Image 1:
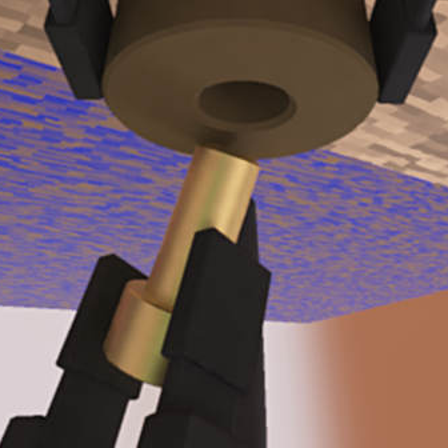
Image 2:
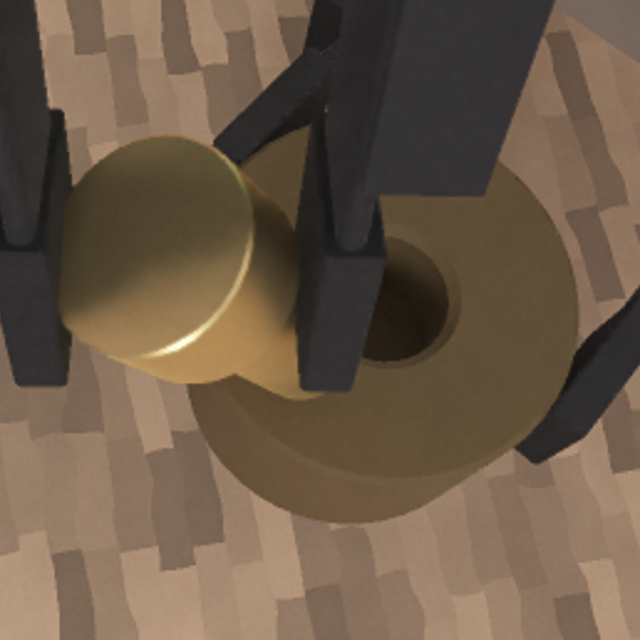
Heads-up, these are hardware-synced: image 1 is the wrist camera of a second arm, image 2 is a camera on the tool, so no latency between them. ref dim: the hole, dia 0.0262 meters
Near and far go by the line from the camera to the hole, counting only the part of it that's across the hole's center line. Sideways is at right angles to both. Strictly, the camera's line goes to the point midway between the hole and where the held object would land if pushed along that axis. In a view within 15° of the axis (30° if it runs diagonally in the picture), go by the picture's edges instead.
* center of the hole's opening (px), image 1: (243, 108)
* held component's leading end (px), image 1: (230, 150)
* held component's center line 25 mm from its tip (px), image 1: (202, 231)
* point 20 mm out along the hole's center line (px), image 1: (242, 176)
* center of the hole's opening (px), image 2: (383, 293)
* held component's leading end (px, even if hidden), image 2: (306, 346)
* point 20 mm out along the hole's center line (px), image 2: (405, 254)
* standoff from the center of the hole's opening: 3.9 mm
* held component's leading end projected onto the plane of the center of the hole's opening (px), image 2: (304, 352)
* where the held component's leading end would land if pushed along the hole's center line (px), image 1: (230, 138)

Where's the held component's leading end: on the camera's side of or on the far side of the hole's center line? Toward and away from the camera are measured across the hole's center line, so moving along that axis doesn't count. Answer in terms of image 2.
camera's side

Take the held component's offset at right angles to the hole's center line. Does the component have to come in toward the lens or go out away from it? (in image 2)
out

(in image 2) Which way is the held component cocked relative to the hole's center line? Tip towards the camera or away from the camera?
away

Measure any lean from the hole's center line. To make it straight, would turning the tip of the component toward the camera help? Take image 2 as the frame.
Yes

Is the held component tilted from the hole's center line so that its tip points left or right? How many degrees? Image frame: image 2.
23° right

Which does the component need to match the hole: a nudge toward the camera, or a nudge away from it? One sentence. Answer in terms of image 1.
It needs a nudge toward the camera.

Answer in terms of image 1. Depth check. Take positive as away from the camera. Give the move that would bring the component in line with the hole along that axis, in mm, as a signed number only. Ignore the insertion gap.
-19.5
